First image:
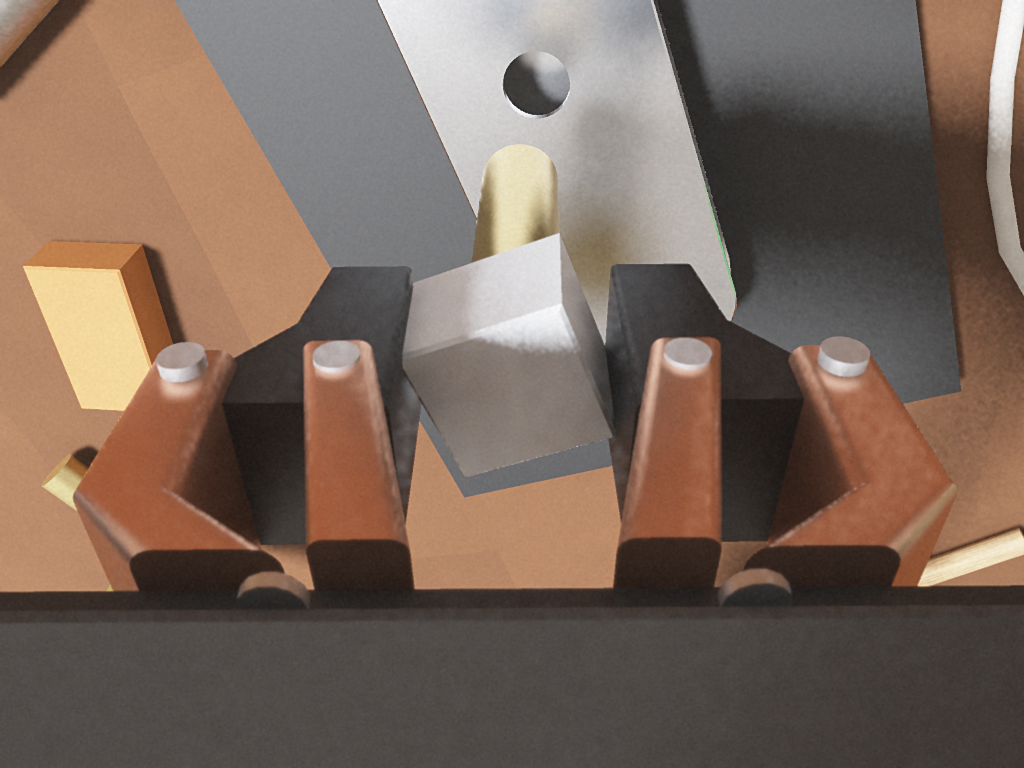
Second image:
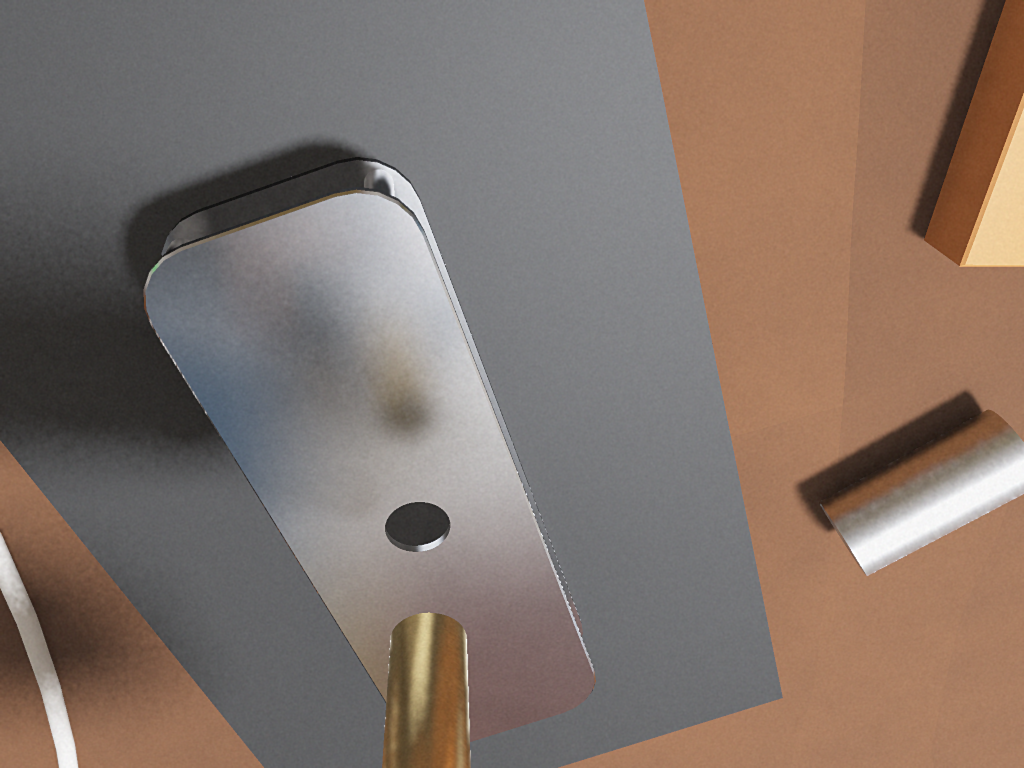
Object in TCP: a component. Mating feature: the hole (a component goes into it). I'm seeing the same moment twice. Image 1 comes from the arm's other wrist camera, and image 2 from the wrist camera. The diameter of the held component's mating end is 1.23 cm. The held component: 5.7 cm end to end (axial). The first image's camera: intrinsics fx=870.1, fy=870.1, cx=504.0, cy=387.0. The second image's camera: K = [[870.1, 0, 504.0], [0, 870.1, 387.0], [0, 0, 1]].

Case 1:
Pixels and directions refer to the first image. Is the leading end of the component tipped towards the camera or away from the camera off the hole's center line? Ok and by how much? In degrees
0.8° away
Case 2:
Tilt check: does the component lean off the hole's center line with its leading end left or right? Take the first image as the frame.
left
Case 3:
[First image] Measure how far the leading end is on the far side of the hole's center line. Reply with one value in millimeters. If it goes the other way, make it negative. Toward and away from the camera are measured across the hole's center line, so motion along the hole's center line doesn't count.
4.2
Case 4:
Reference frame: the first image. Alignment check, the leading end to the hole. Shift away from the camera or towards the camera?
towards
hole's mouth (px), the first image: [536, 85]
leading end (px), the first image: [519, 180]
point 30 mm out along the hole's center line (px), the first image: [521, 149]
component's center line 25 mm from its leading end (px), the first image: [516, 257]
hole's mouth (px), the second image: [417, 527]
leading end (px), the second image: [428, 639]
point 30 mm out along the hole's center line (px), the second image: [426, 647]
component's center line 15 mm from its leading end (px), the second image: [427, 719]
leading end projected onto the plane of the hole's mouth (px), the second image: [418, 510]
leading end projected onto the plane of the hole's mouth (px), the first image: [535, 108]
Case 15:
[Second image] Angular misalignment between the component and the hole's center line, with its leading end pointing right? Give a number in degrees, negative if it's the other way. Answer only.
4.1
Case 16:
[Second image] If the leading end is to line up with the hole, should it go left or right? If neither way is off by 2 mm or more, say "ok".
ok
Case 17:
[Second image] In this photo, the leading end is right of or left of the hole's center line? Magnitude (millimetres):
0.4 mm right
